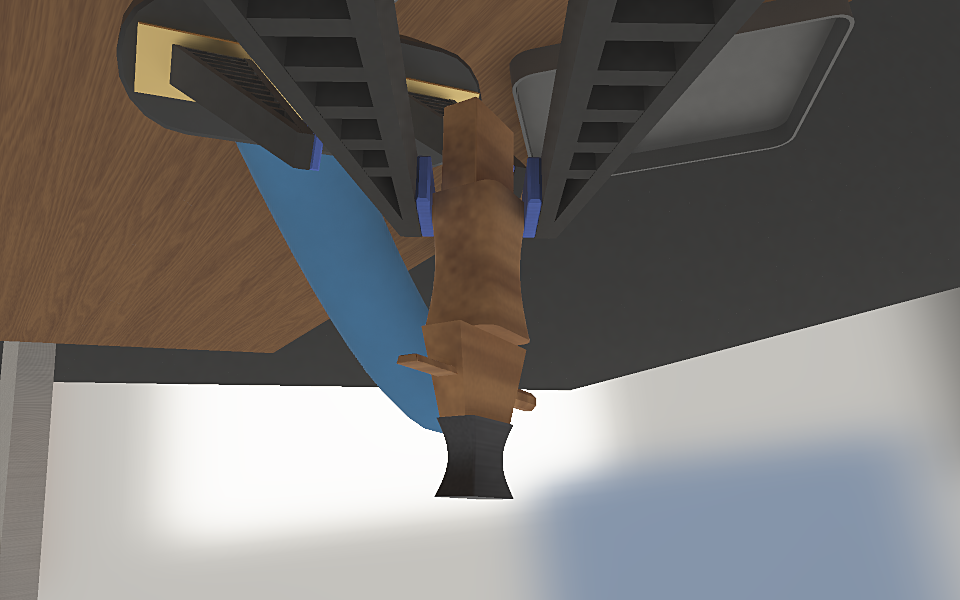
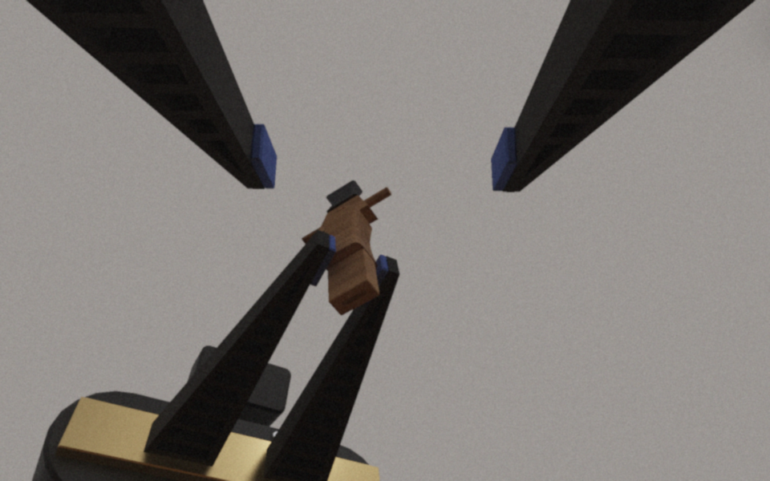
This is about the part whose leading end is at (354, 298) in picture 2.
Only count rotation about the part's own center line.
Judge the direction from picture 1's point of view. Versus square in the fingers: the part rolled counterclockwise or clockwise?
Counterclockwise
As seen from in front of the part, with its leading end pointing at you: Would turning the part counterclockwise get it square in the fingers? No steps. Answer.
Yes
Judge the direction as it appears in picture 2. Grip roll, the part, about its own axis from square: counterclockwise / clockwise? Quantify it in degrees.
Clockwise, 31°
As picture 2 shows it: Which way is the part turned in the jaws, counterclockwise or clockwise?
Clockwise
